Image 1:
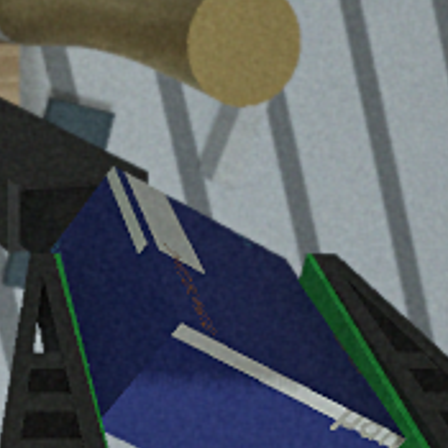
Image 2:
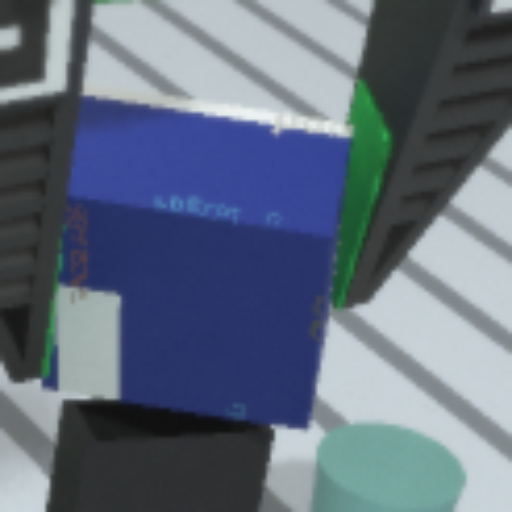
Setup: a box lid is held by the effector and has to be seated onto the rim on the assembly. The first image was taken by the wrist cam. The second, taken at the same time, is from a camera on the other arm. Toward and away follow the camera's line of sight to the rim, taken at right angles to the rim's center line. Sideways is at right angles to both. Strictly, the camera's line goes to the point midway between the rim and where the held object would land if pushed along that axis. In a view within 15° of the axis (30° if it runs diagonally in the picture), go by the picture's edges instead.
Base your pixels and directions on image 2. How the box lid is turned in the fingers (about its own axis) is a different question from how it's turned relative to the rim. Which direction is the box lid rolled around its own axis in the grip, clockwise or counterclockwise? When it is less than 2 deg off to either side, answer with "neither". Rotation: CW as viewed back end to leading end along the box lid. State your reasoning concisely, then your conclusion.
Across its leading end, its midline runs from [58, 335] to [318, 377]
Square in the fingers, that would run from [61, 388] to [310, 325]
So it's rolled about 30° clockwise
=> clockwise
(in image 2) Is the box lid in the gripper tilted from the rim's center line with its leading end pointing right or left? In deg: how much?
right, 5 deg
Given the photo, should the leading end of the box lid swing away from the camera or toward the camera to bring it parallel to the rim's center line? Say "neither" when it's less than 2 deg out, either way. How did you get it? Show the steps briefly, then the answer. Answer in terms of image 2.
If it were straight, the box lid would be seen about 60° from end-on
It's seen about 40° from end-on
Its back end leans 60 - 40 = 20° toward the camera, so its leading end points away from the camera
=> toward
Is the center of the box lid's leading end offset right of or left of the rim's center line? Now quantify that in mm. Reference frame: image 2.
right, 0.7 mm
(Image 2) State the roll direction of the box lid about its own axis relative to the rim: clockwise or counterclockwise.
clockwise
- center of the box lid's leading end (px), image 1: [167, 253]
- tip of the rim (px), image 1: [132, 249]
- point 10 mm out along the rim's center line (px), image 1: [176, 279]
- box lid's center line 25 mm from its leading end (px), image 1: [247, 428]
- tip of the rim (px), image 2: [169, 416]
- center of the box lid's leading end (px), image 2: [188, 356]
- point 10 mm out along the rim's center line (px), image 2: [186, 322]
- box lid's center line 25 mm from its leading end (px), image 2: [197, 161]
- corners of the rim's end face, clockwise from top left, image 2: [62, 400], [247, 389], [275, 432], [86, 445]
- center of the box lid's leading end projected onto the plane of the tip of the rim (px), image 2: [179, 407]
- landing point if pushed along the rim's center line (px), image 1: [143, 237]
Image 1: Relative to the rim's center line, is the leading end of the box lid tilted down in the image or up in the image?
up
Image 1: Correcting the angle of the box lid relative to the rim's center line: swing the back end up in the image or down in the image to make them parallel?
up
